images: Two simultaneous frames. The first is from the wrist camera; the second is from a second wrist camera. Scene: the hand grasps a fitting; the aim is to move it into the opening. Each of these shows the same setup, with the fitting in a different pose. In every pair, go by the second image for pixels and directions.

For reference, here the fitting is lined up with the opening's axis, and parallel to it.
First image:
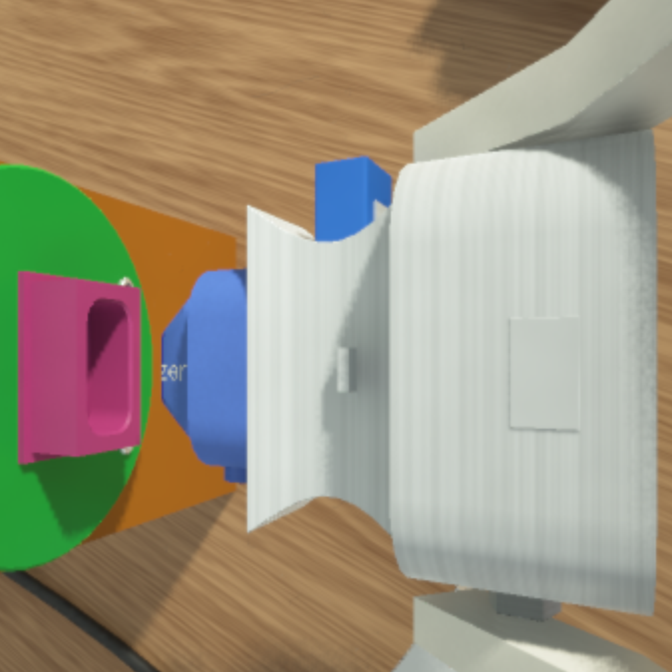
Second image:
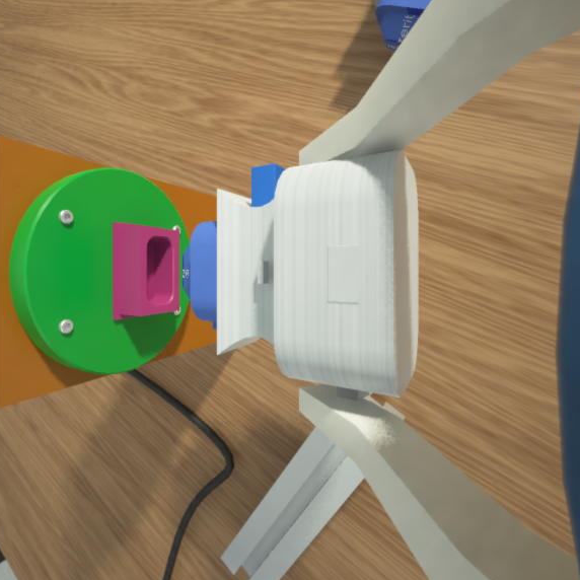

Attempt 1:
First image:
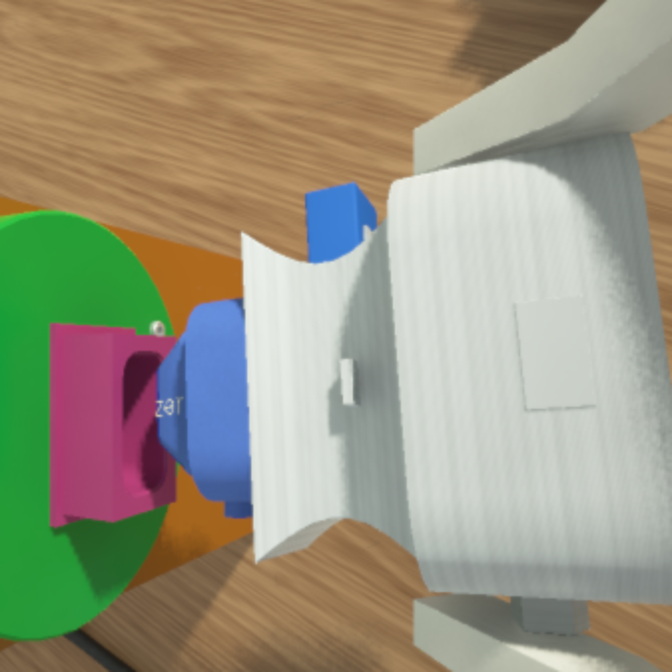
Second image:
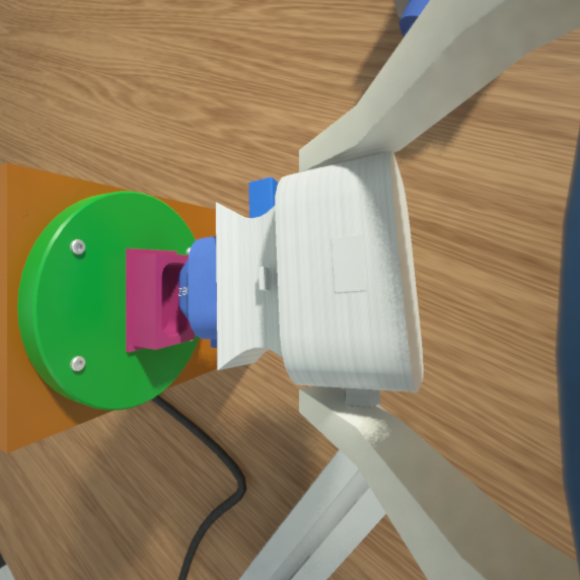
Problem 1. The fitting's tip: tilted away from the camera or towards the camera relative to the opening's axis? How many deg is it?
towards, 3 degrees
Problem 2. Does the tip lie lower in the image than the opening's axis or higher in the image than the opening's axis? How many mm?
higher, 3 mm
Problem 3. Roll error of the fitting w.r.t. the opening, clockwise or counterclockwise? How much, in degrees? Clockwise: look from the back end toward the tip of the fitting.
clockwise, 8 degrees
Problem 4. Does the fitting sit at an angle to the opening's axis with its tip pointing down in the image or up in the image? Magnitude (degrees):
down, 6 degrees

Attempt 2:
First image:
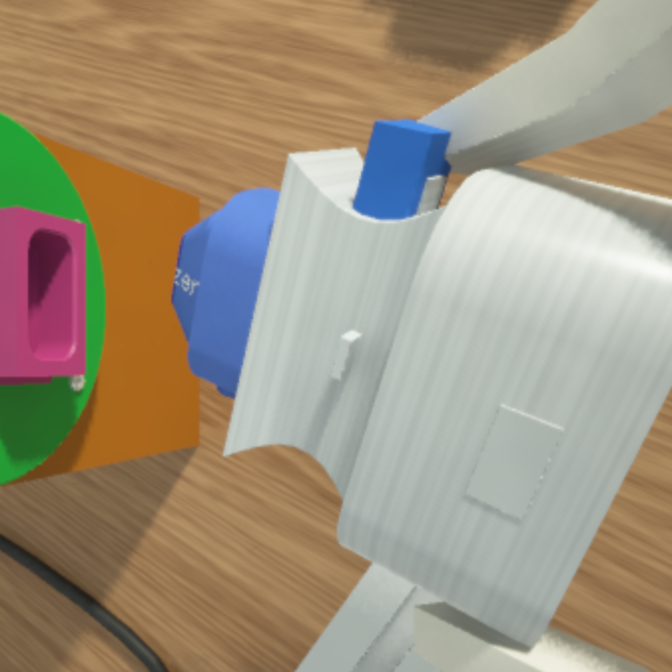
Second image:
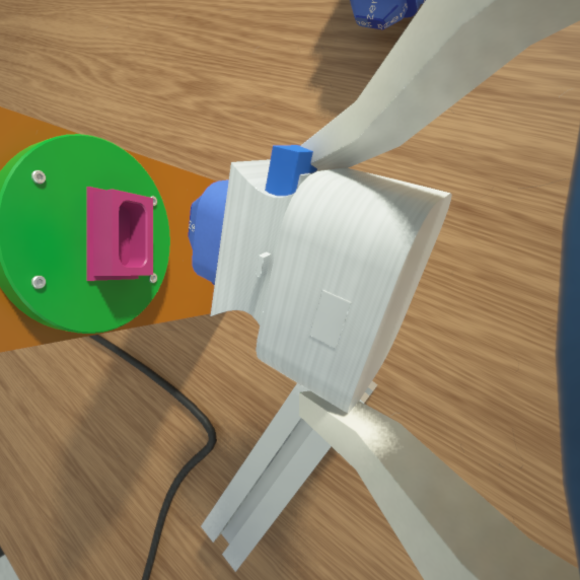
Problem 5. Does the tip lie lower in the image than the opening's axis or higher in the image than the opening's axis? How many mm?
higher, 4 mm
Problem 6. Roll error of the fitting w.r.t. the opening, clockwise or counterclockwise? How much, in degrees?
counterclockwise, 16 degrees
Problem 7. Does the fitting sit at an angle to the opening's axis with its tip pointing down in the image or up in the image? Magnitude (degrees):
up, 21 degrees

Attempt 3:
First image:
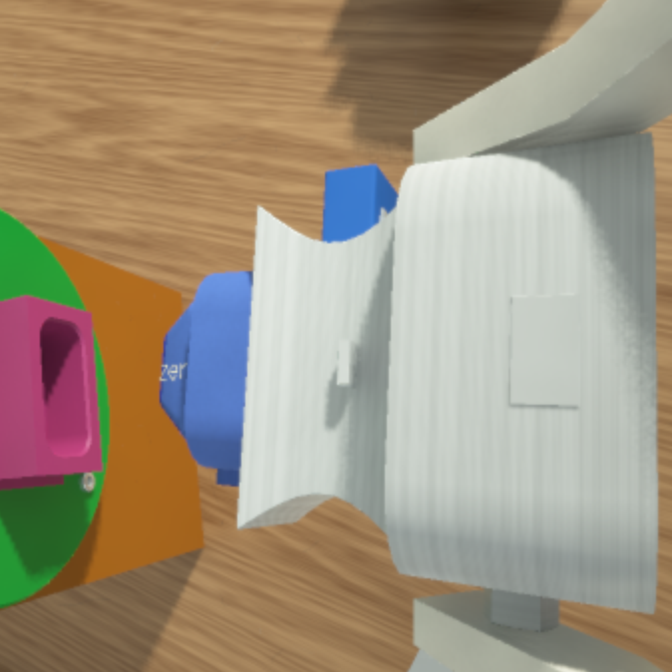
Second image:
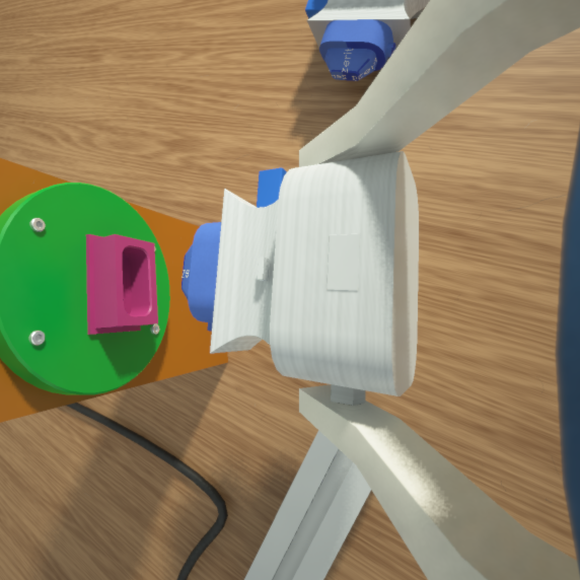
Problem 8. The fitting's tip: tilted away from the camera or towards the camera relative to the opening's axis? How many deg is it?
away, 5 degrees
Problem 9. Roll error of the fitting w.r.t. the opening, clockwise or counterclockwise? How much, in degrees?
clockwise, 3 degrees
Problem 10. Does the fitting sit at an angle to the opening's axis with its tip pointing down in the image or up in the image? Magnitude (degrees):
up, 8 degrees

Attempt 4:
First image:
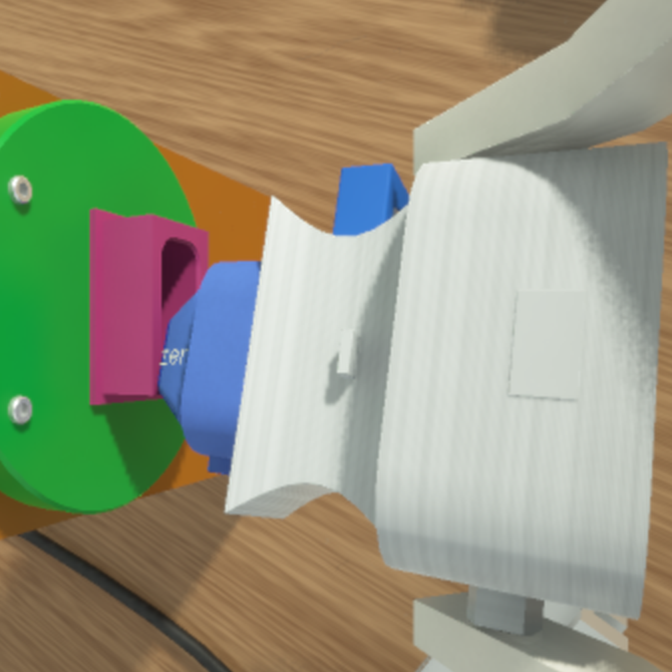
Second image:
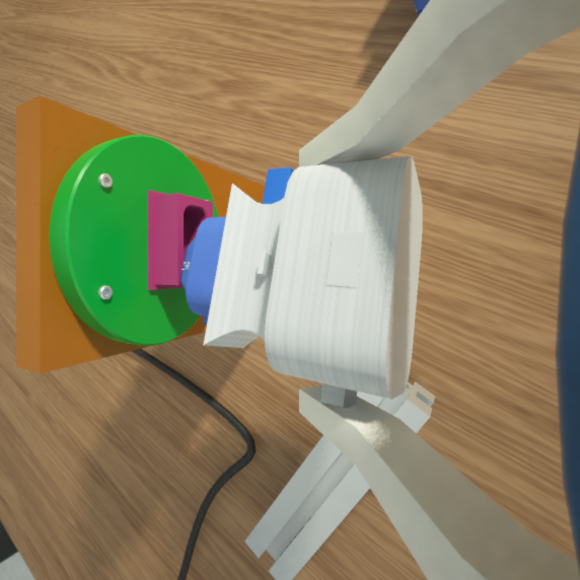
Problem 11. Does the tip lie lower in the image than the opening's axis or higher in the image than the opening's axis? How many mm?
lower, 10 mm
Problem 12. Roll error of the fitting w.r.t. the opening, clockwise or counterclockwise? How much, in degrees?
clockwise, 13 degrees
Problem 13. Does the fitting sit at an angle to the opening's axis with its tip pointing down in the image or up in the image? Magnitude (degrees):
up, 3 degrees
